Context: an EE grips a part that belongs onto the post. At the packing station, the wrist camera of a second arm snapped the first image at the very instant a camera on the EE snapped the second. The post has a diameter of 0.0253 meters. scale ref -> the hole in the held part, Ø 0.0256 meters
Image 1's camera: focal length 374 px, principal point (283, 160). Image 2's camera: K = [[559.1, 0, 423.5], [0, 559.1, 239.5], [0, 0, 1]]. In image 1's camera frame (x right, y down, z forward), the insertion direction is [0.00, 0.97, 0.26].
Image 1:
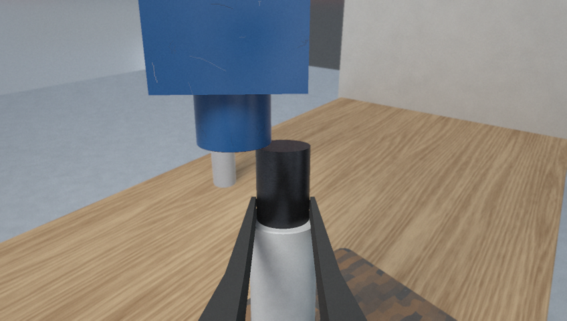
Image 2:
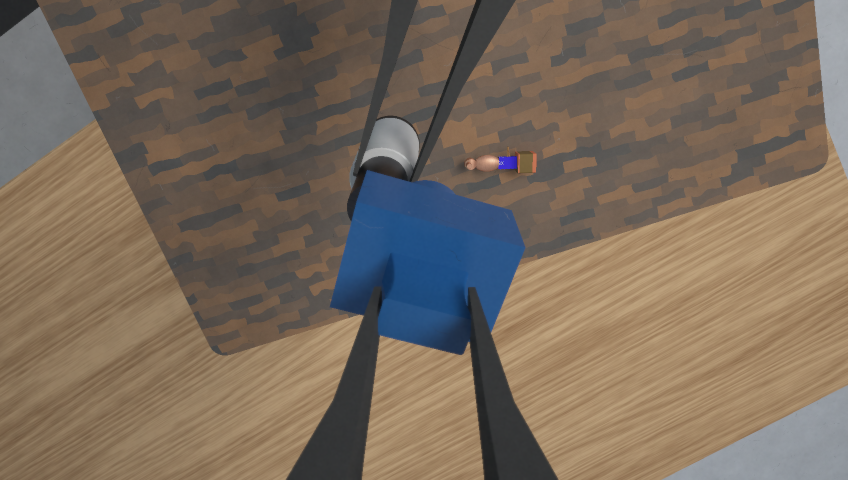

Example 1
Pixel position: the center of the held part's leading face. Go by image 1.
(234, 142)
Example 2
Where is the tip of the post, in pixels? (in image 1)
(283, 145)
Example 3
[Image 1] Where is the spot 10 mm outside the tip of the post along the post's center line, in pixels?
(282, 123)
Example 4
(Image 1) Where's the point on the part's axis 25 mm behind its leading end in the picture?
(232, 84)
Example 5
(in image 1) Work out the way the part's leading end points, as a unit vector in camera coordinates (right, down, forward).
[0.00, 0.95, 0.31]
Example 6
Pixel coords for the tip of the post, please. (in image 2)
(375, 209)
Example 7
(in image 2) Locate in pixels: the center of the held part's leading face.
(425, 215)
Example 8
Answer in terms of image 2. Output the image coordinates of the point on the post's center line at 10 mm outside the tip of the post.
(373, 218)
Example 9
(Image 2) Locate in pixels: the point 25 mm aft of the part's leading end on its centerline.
(425, 238)
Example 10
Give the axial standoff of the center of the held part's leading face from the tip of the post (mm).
3
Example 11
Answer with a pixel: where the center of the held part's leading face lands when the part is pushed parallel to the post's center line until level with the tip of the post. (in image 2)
(425, 212)
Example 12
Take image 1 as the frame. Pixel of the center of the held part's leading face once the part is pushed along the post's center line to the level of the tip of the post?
(234, 148)
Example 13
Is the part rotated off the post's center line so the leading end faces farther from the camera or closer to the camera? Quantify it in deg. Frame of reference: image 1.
3 degrees farther
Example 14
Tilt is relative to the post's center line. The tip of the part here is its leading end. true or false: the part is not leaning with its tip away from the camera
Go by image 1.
false
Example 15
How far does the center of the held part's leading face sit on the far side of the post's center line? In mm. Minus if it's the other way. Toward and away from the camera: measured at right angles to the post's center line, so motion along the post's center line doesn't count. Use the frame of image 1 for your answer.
-5
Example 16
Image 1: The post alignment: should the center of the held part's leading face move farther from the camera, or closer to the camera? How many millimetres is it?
5 mm farther
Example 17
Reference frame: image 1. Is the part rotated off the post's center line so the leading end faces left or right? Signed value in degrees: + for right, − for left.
0
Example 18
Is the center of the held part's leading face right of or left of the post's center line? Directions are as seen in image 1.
Left
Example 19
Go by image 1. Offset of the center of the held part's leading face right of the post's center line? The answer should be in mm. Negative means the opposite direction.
-22
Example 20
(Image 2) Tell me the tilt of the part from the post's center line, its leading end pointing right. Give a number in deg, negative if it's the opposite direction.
0
